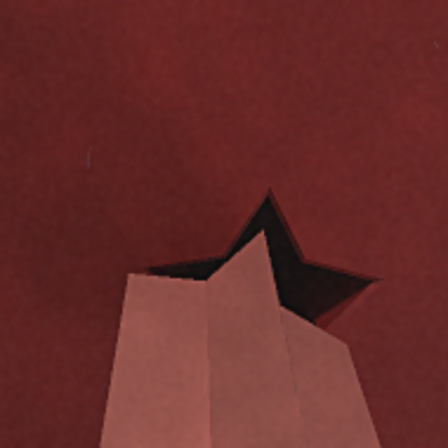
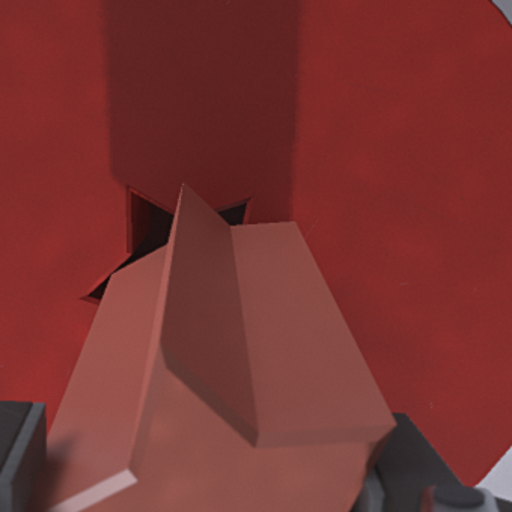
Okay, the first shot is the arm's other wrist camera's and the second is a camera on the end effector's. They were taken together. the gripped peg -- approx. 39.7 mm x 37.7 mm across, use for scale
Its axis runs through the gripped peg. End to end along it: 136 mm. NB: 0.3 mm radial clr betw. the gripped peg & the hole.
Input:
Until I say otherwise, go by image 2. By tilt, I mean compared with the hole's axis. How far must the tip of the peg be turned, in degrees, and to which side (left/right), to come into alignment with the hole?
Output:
3 degrees, right

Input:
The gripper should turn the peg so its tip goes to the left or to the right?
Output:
So the tip goes to the right.

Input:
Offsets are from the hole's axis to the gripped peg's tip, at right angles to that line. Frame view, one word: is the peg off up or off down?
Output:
up

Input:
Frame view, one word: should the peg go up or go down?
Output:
down

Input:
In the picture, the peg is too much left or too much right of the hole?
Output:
Too much right

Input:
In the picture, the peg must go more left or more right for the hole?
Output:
More left

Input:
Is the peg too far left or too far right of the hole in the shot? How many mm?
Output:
Right, 7 mm

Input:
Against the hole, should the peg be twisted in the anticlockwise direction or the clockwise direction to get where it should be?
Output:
anticlockwise

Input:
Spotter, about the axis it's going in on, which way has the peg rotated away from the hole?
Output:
Clockwise

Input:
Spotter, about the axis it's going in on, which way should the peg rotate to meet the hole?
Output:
Counterclockwise
